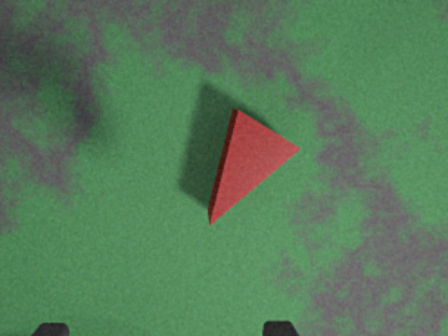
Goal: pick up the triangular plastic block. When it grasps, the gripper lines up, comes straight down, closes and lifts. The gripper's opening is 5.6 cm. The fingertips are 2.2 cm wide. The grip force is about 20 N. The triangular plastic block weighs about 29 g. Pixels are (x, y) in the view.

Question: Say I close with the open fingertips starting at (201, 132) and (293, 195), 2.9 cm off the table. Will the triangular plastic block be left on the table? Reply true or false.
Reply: false
